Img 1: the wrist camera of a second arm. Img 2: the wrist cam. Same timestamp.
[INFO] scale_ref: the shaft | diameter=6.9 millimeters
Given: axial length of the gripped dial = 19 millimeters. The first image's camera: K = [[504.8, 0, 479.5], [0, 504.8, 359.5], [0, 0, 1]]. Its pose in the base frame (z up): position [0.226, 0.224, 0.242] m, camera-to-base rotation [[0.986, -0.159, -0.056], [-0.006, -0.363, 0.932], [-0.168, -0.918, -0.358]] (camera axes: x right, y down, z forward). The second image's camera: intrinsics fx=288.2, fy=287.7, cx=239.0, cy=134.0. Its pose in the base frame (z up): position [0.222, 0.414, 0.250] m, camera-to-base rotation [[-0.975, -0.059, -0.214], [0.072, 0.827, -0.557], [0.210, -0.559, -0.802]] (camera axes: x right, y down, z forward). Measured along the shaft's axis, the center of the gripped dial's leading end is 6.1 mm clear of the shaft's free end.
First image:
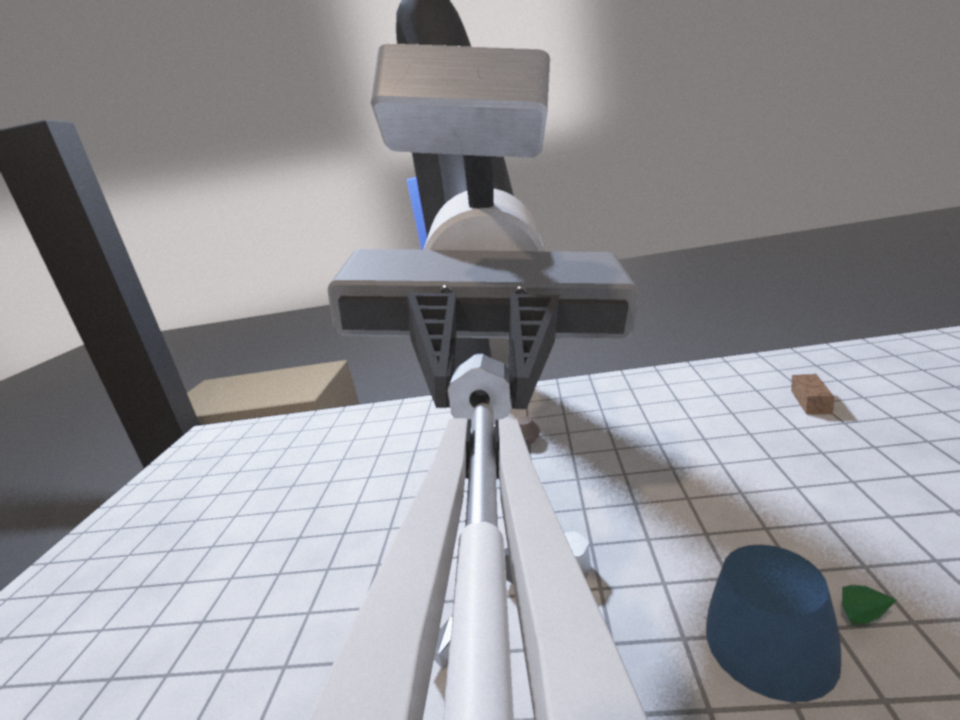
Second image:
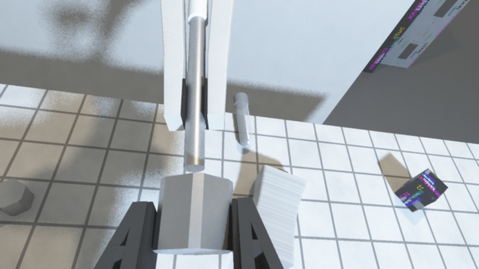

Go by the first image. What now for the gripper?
Swing the gripped dial's rear end 2° to the left, pivoting on its leading end. Move the gripped dial 1 mm to the right and 2 mm away from the viewer. Then slide it straight on.

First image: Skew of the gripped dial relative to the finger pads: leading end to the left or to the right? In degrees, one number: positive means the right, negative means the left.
-2
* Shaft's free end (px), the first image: (483, 413)
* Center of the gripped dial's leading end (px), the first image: (479, 399)
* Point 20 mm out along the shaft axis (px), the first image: (483, 393)
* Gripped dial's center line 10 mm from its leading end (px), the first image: (481, 390)
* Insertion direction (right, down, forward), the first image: [-0.01, 0.27, -0.96]
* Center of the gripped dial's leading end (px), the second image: (197, 184)
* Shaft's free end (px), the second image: (194, 168)
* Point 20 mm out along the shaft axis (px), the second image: (192, 233)
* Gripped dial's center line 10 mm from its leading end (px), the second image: (195, 217)
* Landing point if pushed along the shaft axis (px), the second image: (197, 165)
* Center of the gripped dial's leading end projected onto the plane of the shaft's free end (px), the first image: (479, 406)
